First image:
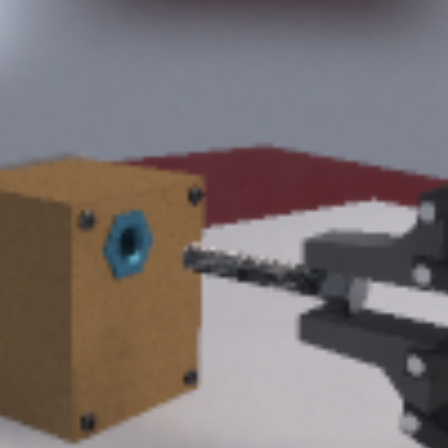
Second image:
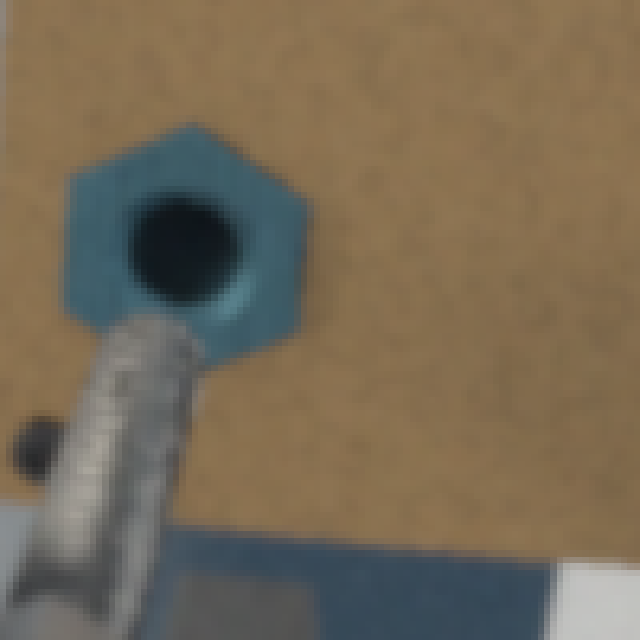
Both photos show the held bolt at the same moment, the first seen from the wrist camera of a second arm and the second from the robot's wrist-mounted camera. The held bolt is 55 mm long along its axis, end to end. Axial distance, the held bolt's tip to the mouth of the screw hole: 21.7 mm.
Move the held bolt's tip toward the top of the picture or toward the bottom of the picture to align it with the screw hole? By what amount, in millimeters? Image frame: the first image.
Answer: 0.1 mm down

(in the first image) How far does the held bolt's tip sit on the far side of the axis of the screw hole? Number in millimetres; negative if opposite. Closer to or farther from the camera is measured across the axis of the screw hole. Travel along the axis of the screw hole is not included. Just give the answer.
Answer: 0.4
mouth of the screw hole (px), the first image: (131, 244)
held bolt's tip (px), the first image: (190, 257)
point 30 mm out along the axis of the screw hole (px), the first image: (212, 262)
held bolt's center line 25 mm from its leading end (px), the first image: (263, 272)
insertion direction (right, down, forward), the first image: [-0.83, -0.15, 0.53]
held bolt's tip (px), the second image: (150, 362)
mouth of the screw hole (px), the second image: (182, 260)
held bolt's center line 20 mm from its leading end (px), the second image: (113, 486)
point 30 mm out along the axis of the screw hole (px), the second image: (135, 416)
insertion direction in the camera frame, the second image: [0.03, -0.26, 0.96]
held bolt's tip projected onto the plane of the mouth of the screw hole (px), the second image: (183, 254)
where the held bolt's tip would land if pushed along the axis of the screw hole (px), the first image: (132, 244)

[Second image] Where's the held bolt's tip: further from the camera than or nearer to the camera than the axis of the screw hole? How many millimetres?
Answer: 0.4 mm nearer

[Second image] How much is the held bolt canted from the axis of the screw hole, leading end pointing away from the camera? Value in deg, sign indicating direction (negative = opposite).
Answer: 0
